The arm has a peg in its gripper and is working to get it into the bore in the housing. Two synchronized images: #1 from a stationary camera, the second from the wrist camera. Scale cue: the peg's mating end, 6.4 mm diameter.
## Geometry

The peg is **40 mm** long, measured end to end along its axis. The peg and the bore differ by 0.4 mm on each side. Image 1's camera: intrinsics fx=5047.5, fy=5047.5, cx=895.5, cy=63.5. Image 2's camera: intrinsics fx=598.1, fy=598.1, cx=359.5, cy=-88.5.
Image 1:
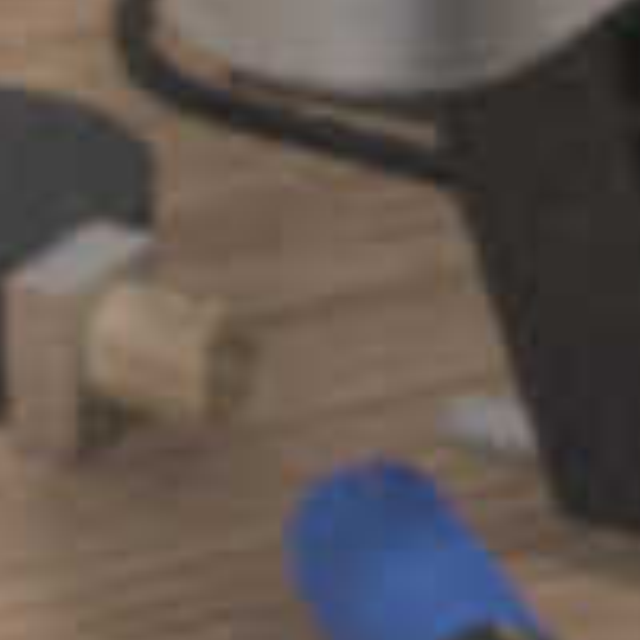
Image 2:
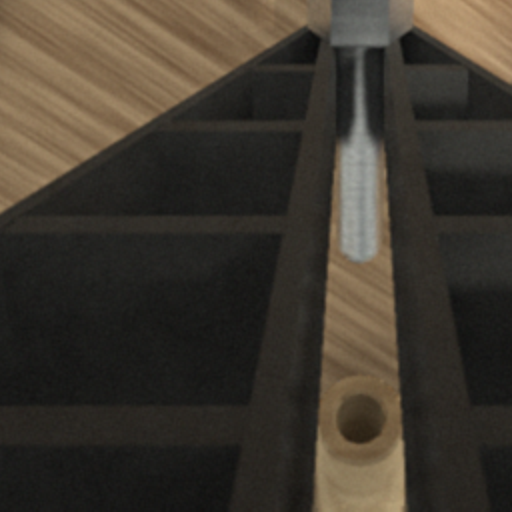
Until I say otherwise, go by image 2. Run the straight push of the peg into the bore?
Yes. It's lined up and straight, so guide it straight in.
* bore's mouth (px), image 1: (230, 367)
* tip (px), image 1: (439, 419)
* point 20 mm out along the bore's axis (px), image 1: (388, 405)
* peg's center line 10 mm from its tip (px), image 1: (520, 439)
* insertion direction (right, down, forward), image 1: [-0.91, -0.19, 0.37]
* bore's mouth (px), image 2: (360, 415)
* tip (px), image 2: (359, 256)
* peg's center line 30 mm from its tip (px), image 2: (360, 52)
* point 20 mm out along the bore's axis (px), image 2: (360, 296)
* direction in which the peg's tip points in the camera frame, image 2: [0.00, 0.98, 0.18]
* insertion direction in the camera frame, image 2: [0.00, 0.98, 0.18]
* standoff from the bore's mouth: 26.3 mm
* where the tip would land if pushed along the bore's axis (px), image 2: (359, 414)
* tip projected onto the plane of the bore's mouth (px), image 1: (230, 368)
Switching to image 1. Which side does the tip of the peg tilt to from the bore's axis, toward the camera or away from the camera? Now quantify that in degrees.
toward, 0.1°
